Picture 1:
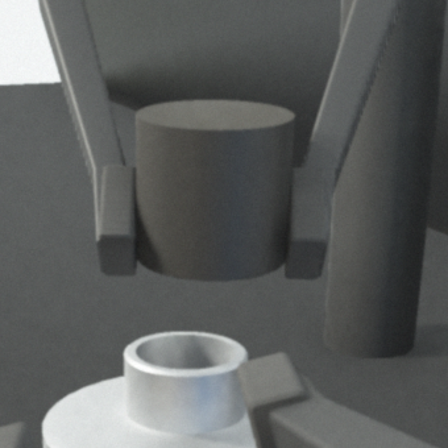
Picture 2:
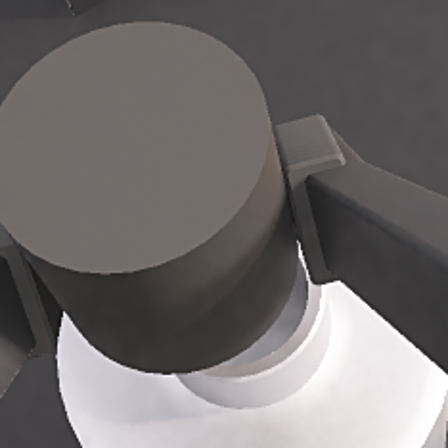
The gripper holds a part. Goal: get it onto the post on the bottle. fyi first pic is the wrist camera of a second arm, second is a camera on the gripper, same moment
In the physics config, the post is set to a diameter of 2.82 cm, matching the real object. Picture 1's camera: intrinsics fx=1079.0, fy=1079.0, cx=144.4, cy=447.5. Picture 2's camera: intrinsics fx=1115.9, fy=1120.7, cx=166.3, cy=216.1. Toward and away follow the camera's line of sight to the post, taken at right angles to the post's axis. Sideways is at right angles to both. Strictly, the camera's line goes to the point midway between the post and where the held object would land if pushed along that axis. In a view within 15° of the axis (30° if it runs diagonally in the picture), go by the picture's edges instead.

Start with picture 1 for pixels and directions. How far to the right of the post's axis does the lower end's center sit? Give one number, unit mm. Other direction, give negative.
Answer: 5.1
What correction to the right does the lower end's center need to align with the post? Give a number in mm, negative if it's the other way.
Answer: -5.1
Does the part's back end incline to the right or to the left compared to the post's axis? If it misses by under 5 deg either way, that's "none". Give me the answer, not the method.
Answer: none
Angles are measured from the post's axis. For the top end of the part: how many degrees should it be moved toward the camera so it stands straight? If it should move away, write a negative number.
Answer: -2°
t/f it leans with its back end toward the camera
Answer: true
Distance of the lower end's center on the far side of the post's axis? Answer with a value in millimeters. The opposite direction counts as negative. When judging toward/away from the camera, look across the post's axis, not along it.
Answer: 2.5
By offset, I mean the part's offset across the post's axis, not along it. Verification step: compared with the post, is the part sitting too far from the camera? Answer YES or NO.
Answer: YES
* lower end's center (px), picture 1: (210, 257)
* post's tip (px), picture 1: (186, 351)
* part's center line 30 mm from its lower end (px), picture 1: (214, 118)
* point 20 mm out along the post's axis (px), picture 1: (187, 265)
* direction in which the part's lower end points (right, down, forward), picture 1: [0.00, 0.89, 0.46]
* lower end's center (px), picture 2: (178, 260)
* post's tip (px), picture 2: (232, 292)
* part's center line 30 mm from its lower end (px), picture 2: (125, 144)
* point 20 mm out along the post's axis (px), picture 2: (211, 237)
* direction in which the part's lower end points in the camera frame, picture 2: [0.21, 0.47, 0.86]
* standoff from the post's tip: 21.2 mm
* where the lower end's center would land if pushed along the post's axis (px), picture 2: (204, 316)
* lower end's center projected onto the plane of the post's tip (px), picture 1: (208, 347)
